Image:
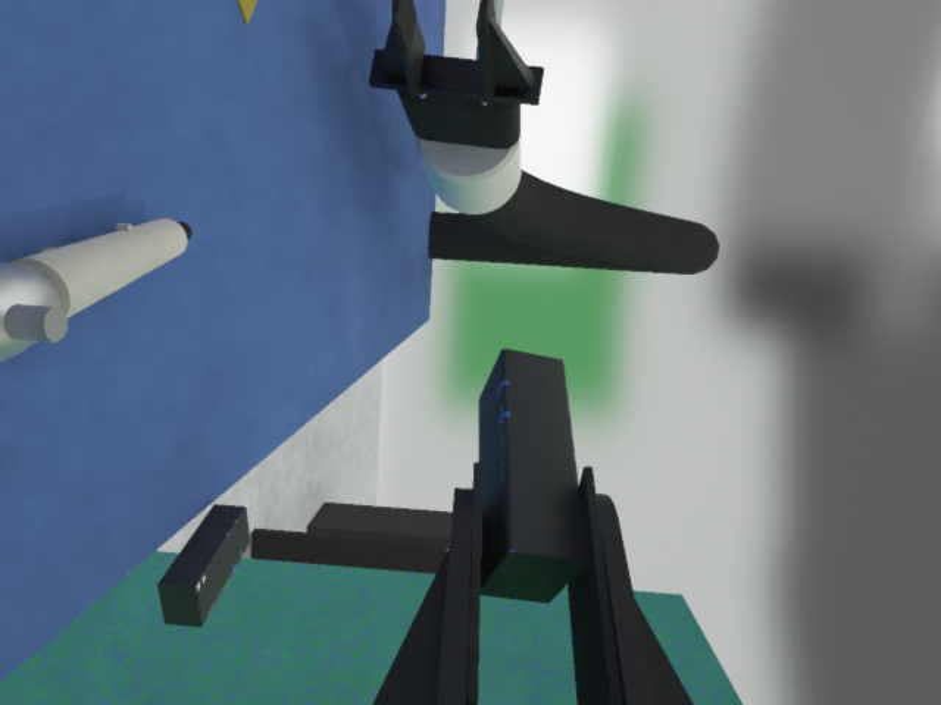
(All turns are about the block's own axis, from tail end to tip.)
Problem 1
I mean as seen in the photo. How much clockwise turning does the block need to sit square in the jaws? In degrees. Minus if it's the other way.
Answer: -14

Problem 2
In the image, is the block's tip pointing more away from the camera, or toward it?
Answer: away

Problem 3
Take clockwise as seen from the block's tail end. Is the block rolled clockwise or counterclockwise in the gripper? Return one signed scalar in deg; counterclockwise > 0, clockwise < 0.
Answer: -14

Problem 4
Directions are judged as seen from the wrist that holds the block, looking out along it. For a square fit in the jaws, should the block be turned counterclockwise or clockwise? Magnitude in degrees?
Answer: counterclockwise, 14°
